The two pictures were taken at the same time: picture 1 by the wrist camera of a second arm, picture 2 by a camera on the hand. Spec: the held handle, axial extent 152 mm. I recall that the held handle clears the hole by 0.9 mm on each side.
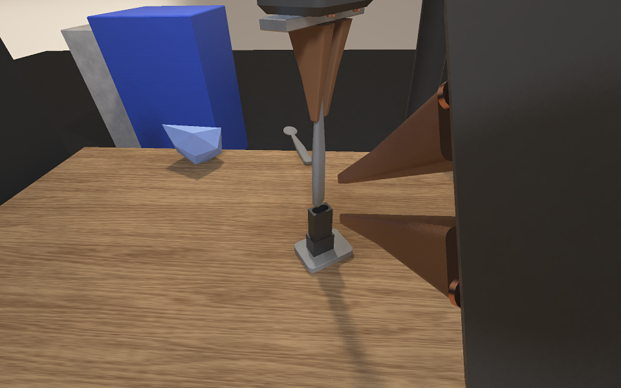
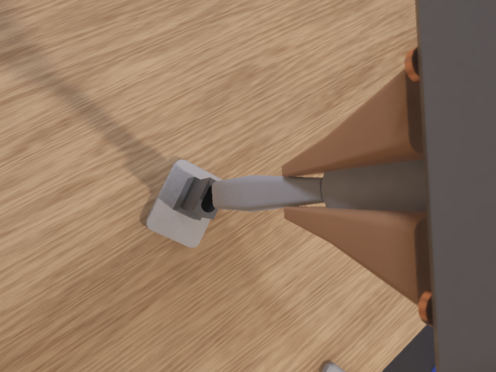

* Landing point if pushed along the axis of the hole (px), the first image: (318, 209)
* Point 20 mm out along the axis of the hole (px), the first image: (320, 193)
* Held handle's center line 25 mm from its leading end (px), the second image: (230, 194)
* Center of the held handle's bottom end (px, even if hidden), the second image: (216, 195)

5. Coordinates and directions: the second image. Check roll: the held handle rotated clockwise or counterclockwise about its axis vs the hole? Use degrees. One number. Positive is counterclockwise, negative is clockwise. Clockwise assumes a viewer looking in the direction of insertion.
30

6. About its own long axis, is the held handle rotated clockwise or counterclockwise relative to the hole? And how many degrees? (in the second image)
30° counterclockwise

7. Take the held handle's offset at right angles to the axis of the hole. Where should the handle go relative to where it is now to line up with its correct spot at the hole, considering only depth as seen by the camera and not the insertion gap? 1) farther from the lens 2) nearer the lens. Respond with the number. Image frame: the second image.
2

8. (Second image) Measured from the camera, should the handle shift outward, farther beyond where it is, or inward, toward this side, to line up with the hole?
Inward
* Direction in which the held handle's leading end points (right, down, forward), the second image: [-0.37, 0.04, 0.93]
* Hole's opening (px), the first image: (320, 208)
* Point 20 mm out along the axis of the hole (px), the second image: (221, 198)
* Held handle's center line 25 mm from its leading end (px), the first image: (318, 183)
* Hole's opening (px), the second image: (211, 198)
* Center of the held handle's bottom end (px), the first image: (318, 204)
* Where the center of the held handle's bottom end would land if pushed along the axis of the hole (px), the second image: (213, 195)

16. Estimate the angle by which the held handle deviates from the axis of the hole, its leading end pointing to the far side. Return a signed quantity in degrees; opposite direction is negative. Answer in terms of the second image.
0
